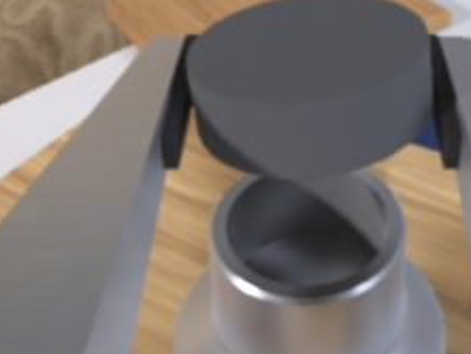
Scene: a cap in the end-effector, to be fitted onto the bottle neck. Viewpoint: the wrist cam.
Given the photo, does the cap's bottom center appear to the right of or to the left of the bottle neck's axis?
Right
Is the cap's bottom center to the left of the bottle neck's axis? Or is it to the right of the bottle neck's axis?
Right
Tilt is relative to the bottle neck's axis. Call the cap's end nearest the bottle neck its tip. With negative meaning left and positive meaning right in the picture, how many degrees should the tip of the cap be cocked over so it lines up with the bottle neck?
-5°
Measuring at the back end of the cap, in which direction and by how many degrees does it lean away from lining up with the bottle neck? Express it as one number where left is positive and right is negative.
+5°
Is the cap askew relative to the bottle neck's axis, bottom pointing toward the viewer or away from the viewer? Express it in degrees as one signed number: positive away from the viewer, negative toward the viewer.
-5
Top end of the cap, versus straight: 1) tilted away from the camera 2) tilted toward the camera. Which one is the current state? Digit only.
1
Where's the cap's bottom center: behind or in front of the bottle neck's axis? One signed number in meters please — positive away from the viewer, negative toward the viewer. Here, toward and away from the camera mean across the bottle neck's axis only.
0.0004
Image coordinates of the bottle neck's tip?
[307, 219]
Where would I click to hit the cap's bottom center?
[315, 107]
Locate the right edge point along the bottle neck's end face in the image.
[401, 216]
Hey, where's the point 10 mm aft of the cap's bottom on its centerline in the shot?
[308, 53]
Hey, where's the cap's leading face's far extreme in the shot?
[314, 53]
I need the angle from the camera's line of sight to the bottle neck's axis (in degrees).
47 degrees
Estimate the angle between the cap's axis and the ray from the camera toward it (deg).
60 degrees
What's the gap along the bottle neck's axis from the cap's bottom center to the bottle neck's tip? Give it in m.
0.0235 m
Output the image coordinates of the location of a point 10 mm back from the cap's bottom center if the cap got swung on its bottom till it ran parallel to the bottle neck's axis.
[314, 55]
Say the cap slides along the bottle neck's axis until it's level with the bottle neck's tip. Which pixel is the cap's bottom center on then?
[316, 217]
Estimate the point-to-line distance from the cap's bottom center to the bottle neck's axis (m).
0.0017 m
